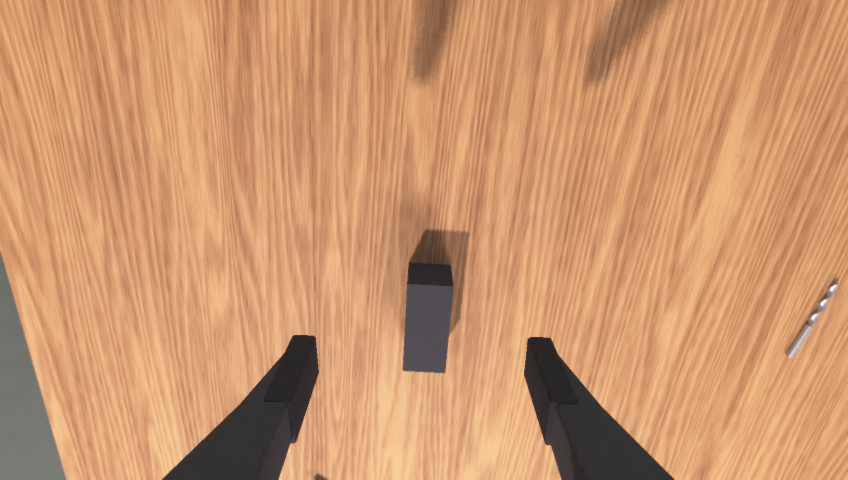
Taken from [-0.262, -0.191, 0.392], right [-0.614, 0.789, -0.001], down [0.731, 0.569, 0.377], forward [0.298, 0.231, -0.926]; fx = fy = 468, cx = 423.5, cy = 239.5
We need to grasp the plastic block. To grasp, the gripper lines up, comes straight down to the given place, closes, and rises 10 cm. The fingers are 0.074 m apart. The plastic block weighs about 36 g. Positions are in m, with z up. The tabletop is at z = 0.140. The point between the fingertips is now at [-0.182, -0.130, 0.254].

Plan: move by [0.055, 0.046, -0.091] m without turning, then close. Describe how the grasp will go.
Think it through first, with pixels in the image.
Open fingertips: [364, 362] and [489, 363]
Their height above the table: 0.023 m
Way in: clear.
The fingers overlap it by 0.005 m from their tips.
Width at the pads: 0.024 m
Once gripped, the pads press on it head-on.
Weight: about 36 g
Center of mass: [426, 317], 0.025 m horizontally from the middle of where it's gripped
The pads can hold that.
Answer: It's held firmly, and lifts cleanly.

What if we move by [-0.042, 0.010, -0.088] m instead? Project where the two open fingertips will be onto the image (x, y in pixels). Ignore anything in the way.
[415, 205] and [560, 206]

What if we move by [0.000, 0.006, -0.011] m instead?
[338, 346] and [532, 347]
